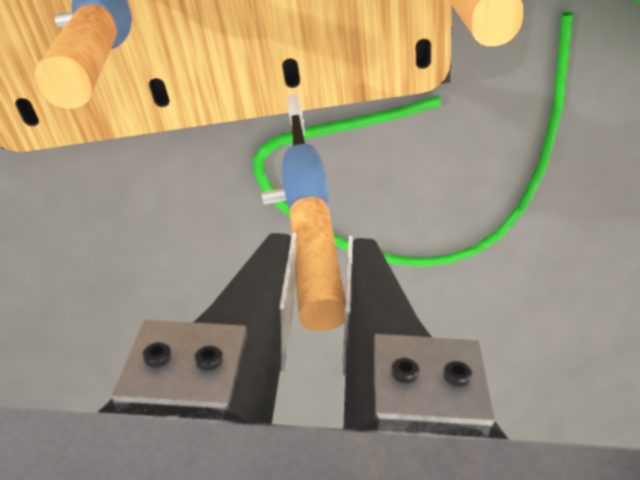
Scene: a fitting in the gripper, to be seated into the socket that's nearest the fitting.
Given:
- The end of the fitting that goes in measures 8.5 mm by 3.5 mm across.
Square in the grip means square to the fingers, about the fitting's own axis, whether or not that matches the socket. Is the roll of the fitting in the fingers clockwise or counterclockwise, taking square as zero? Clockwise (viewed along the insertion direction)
counterclockwise
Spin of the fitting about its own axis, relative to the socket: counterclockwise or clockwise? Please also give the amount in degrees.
counterclockwise, 2°
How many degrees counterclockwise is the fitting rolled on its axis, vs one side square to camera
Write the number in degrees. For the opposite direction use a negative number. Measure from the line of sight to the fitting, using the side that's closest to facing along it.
4
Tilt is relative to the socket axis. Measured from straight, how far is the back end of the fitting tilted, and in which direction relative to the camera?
7°, away from the camera
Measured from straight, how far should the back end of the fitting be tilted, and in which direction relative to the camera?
7°, toward the camera
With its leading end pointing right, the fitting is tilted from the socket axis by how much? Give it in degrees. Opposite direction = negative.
-1
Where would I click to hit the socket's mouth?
(291, 73)
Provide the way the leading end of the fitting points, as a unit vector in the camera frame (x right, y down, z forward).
[-0.12, -0.72, 0.69]
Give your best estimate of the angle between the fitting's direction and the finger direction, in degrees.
14°
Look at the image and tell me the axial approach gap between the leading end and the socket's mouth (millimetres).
22.7 mm
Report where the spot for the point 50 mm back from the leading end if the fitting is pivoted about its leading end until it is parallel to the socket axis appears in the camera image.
(305, 203)
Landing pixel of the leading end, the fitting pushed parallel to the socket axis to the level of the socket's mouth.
(291, 73)
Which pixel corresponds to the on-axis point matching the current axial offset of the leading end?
(295, 105)
